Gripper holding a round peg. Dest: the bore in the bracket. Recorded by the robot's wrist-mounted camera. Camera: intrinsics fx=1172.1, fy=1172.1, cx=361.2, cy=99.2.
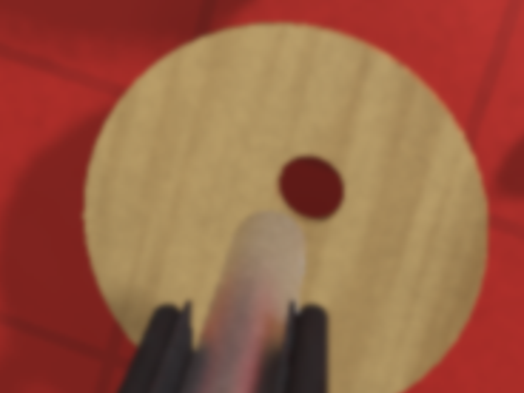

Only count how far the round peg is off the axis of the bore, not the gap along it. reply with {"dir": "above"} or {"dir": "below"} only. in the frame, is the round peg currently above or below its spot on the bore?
{"dir": "below"}
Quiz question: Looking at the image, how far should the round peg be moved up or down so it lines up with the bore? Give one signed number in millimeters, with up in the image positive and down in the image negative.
+1 mm
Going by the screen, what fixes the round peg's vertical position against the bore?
Bring it higher
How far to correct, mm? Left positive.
-1 mm
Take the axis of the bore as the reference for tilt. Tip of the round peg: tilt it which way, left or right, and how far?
9° to the right
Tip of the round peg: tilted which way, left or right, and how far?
9° to the left
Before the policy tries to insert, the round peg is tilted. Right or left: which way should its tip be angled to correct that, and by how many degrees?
Right, 9 degrees
